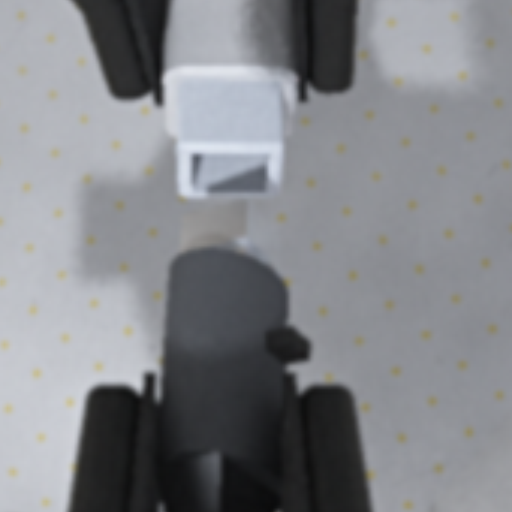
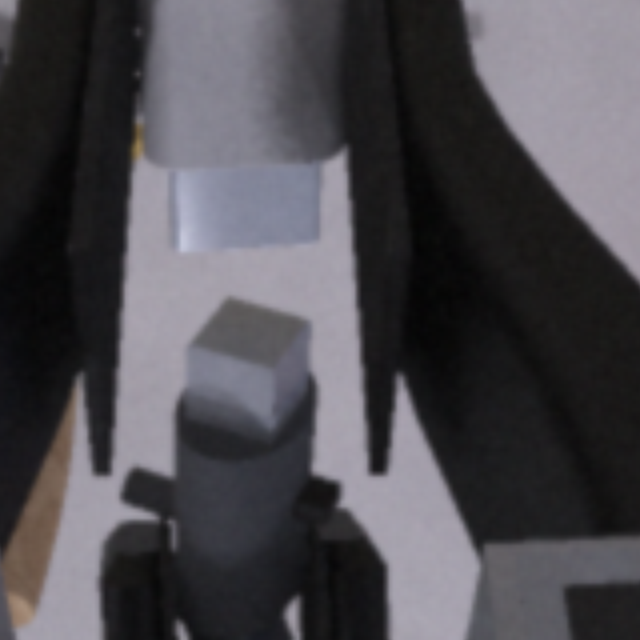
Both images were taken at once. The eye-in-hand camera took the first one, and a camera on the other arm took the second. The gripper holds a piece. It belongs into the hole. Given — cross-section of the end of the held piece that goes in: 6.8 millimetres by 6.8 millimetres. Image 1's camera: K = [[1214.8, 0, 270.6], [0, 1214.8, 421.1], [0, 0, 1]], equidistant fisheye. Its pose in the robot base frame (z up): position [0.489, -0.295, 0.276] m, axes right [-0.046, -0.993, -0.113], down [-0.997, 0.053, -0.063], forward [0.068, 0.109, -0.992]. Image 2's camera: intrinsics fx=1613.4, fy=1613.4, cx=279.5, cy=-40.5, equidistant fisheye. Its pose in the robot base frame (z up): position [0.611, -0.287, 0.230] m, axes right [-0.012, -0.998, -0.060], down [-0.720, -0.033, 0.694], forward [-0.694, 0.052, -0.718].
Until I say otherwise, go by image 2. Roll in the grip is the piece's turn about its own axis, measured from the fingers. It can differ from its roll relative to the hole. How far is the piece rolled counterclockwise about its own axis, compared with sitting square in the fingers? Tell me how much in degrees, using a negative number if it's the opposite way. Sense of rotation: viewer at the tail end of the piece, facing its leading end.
29.1
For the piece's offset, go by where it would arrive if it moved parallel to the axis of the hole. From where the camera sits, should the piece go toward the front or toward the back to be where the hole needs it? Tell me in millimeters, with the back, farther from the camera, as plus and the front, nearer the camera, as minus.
+4 mm
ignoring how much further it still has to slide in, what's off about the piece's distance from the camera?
it's too close
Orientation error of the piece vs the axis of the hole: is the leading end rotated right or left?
Right
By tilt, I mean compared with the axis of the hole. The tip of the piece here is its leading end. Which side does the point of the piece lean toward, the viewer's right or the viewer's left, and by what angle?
The viewer's right, 2.3°
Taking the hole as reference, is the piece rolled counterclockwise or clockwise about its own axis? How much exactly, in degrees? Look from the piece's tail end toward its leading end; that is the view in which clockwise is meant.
Counterclockwise, 29.2 deg
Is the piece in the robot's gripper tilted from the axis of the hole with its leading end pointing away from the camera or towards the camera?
Away
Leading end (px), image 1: (233, 223)
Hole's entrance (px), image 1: (229, 174)
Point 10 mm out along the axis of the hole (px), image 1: (229, 264)
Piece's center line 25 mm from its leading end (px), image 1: (219, 478)
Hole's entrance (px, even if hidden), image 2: (240, 207)
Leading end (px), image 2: (250, 331)
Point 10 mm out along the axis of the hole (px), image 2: (241, 314)
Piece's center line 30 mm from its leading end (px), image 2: (238, 618)
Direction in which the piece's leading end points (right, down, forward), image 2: [0.04, -0.91, -0.41]
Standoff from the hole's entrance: 8 mm
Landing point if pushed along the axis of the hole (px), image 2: (249, 245)
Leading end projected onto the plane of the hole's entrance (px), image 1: (232, 150)
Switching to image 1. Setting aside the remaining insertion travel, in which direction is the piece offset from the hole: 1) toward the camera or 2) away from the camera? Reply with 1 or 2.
1
